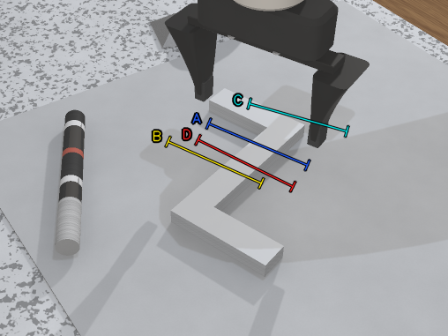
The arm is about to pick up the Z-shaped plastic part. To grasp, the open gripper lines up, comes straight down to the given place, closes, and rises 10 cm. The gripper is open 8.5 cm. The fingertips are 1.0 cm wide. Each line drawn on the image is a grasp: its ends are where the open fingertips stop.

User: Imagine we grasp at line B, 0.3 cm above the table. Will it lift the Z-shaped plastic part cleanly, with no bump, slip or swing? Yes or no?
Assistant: Yes
